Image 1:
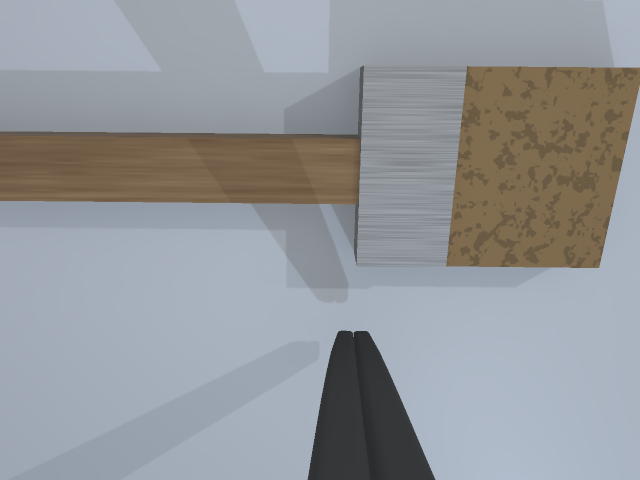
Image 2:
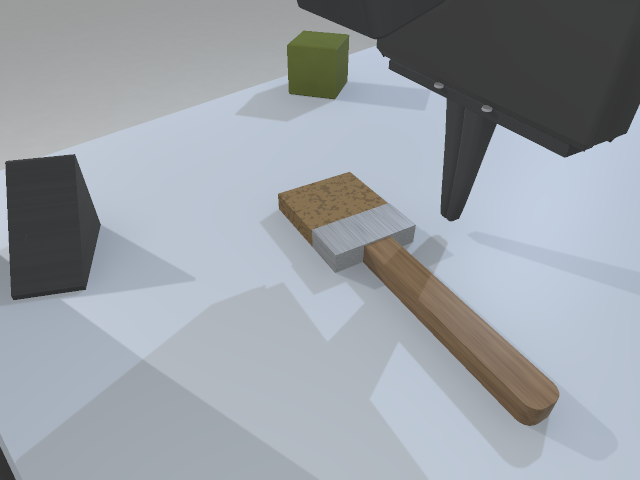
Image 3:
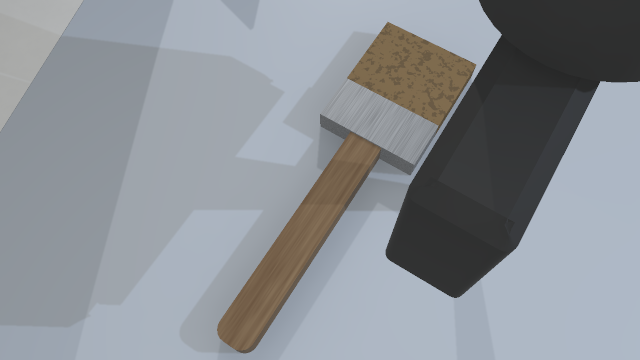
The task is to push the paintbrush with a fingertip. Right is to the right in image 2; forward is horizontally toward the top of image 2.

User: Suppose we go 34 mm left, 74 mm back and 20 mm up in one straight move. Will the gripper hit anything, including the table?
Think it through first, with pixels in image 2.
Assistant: Path of the gripper's tip: (449, 217) to (417, 276)
Height above the table: 9 mm to 29 mm
Nothing is in the way.
Answer: No
